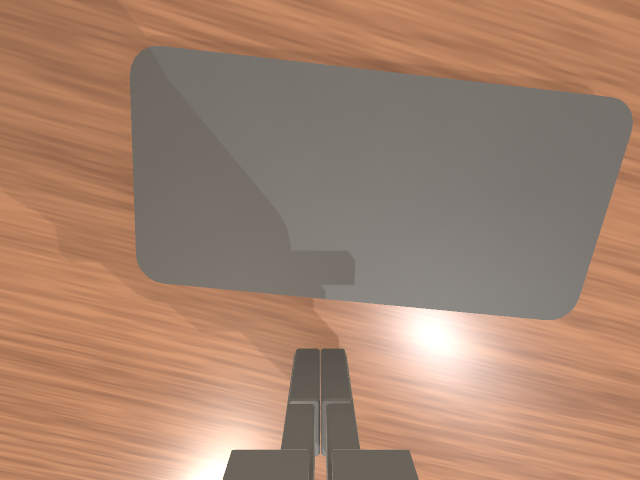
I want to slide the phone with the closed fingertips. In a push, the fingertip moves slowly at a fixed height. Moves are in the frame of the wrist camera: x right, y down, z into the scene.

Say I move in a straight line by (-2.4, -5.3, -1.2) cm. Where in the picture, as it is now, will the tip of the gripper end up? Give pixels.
(253, 238)

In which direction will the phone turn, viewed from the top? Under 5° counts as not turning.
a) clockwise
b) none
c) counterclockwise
a

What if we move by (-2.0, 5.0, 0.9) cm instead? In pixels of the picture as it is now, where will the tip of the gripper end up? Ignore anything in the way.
(274, 477)
